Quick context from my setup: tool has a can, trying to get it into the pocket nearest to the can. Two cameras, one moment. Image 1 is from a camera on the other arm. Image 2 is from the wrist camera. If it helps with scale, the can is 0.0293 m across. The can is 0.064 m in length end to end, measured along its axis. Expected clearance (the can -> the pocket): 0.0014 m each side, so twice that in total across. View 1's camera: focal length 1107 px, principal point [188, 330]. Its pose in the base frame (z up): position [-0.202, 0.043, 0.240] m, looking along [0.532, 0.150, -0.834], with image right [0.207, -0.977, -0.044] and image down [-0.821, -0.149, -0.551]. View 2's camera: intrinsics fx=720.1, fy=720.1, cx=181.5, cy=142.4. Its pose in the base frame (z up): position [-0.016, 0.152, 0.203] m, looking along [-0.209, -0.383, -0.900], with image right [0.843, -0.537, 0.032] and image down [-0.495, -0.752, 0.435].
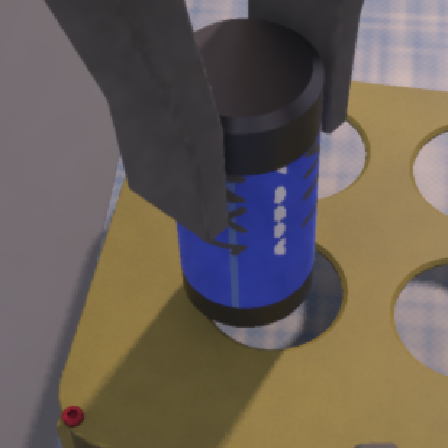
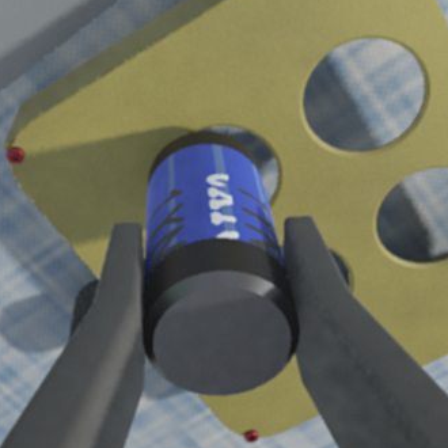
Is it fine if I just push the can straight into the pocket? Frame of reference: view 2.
No. Move the can 4 mm to the right and 4 mm away from the viewer. Then guide it straight in.
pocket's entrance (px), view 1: [273, 289]
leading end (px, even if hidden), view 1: [247, 279]
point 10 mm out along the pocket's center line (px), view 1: [274, 263]
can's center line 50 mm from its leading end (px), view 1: [243, 122]
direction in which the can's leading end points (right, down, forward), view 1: [0.06, 0.55, 0.83]
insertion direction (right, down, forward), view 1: [0.04, 0.55, 0.83]
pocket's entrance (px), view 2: [220, 180]
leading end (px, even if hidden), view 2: [203, 179]
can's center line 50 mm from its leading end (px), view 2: [216, 295]
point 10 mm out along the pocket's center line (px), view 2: [223, 199]
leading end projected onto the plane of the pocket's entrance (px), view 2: [202, 169]
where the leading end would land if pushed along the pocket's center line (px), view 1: [247, 293]
